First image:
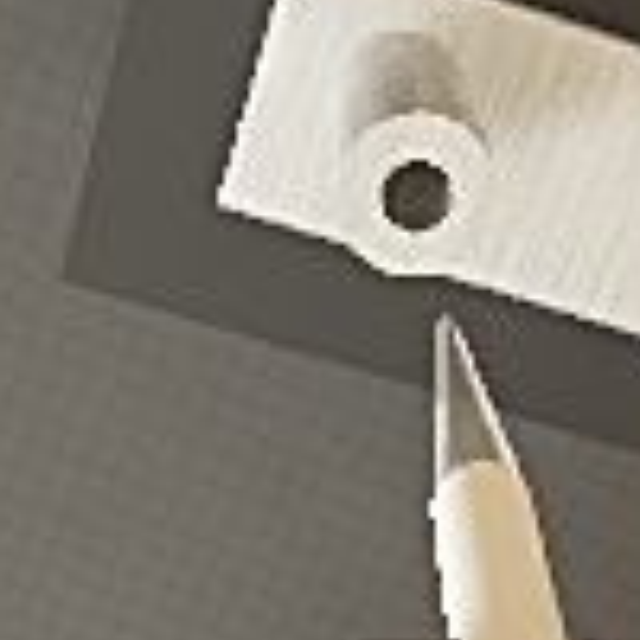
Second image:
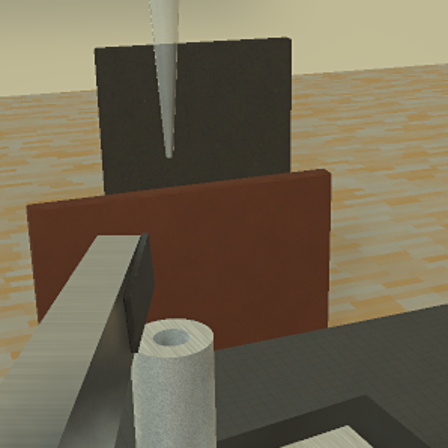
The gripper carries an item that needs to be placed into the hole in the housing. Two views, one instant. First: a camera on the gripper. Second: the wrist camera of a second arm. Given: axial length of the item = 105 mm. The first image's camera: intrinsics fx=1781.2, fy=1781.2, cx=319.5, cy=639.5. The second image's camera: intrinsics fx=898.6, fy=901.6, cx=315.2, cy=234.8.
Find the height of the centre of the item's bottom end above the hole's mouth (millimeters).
48.3 mm
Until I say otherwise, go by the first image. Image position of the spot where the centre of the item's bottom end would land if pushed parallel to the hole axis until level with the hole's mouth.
[424, 204]
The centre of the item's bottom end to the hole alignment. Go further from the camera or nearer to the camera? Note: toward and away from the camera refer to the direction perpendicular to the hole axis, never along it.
nearer
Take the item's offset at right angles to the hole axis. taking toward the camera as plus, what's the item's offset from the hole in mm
-1.2 mm
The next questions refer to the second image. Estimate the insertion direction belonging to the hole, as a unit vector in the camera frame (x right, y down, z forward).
[-0.02, 0.93, 0.36]
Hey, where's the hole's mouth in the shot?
[171, 337]
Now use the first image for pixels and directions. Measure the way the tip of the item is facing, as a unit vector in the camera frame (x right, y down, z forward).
[0.00, -0.49, 0.87]
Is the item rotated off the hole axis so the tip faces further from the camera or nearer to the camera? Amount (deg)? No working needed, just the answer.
nearer, 1 degree
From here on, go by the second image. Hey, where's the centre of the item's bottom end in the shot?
[169, 156]
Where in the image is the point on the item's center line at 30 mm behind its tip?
[165, 29]
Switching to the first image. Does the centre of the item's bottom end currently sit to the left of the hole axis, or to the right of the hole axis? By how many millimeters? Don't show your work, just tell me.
right, 0.8 mm
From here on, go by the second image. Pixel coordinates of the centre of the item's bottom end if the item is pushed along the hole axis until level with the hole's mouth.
[177, 337]
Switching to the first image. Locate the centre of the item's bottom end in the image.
[447, 323]
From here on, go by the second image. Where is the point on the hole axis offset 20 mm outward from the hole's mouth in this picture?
[168, 266]
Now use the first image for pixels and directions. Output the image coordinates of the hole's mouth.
[416, 196]
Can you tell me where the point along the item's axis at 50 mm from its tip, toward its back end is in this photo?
[485, 526]
